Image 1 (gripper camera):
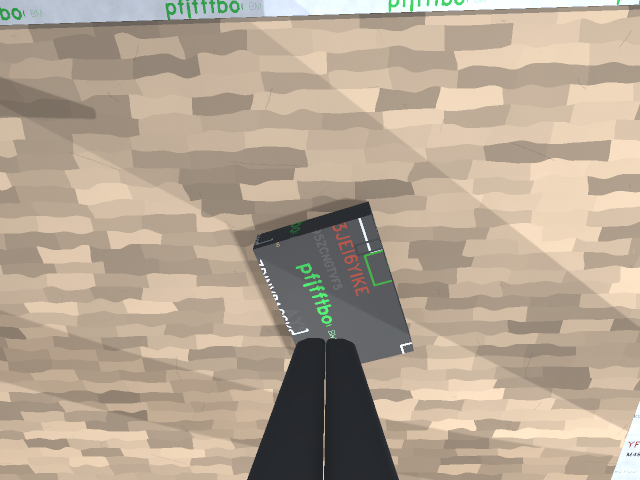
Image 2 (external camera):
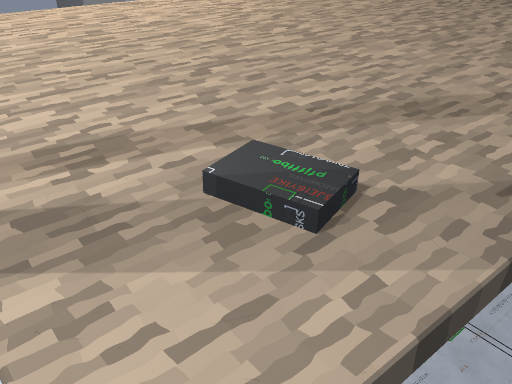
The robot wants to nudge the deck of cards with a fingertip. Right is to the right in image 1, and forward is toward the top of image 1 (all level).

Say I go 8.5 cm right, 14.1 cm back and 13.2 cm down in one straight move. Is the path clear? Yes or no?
Yes
